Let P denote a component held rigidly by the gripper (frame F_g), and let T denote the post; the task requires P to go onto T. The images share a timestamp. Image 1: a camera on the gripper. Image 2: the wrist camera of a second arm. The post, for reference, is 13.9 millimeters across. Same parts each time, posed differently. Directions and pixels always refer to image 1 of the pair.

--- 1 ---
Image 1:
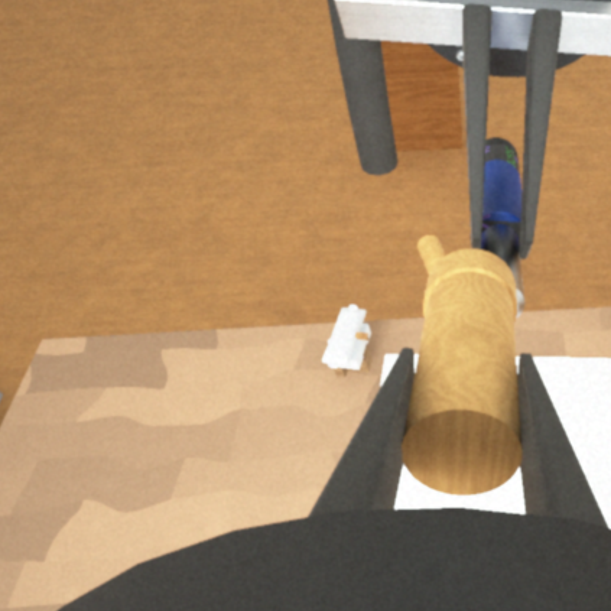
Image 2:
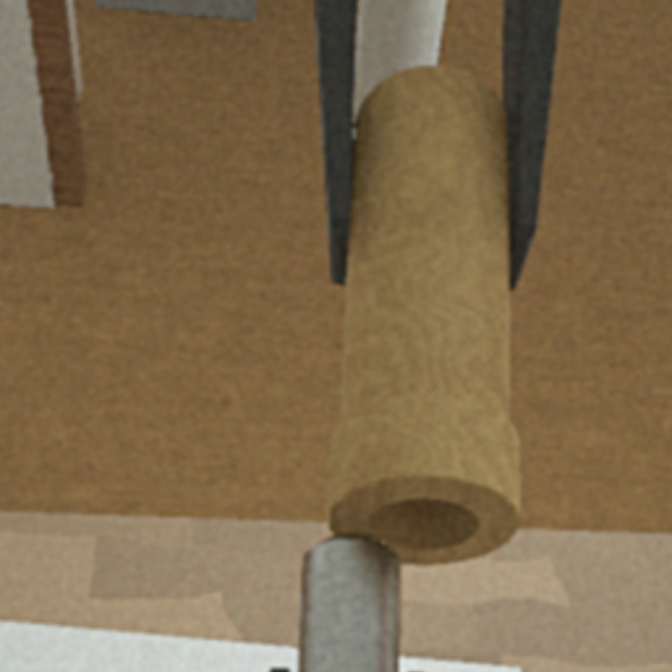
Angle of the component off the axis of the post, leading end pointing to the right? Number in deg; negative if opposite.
0.4
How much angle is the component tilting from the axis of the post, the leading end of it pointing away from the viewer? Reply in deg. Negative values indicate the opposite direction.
2.8
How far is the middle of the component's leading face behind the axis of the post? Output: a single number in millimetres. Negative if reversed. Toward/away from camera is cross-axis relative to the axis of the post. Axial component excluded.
-7.0
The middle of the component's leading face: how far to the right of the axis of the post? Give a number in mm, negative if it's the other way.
-9.0

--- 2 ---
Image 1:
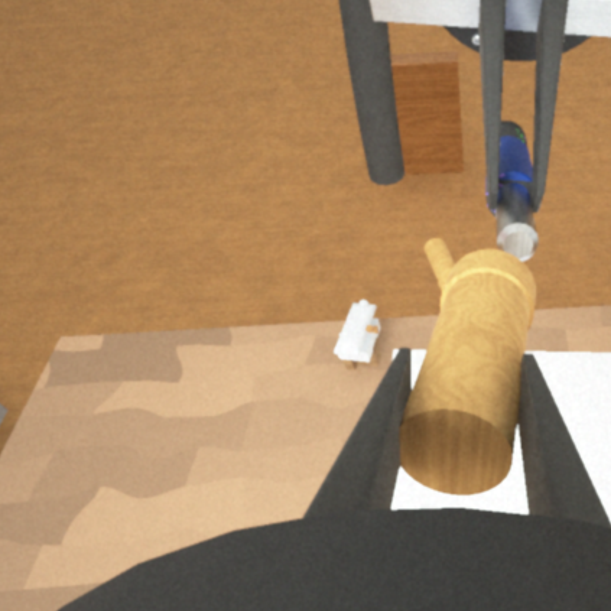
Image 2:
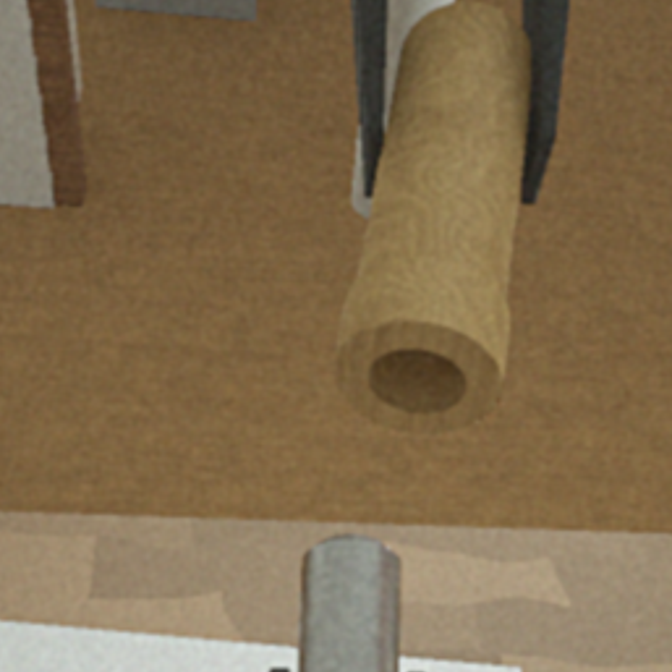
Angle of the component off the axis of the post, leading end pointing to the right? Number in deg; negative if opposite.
7.1
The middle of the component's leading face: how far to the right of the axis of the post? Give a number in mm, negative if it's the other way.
-9.1

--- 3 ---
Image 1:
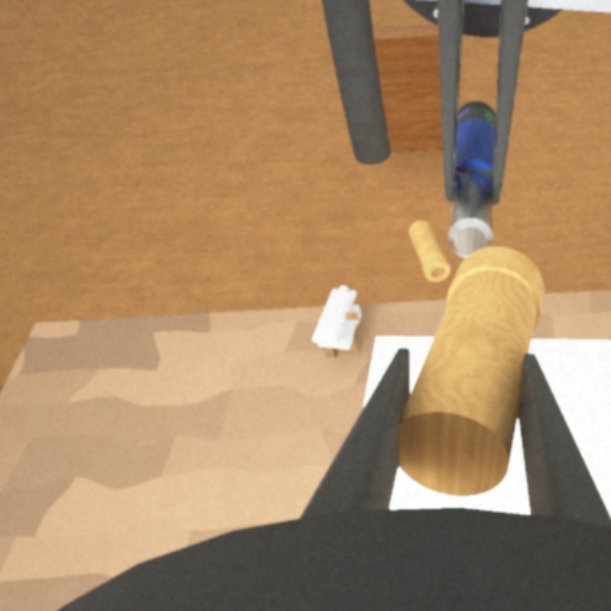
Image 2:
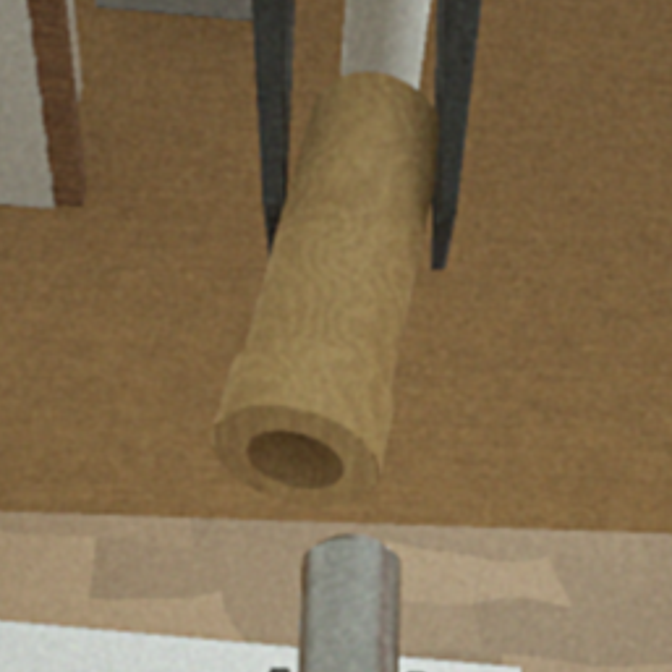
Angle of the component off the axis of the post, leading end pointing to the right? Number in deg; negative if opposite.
9.5
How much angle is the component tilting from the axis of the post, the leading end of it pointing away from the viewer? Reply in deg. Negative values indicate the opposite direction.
0.6
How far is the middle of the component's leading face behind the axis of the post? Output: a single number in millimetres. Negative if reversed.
5.6
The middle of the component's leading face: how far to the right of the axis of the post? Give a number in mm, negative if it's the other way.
8.6
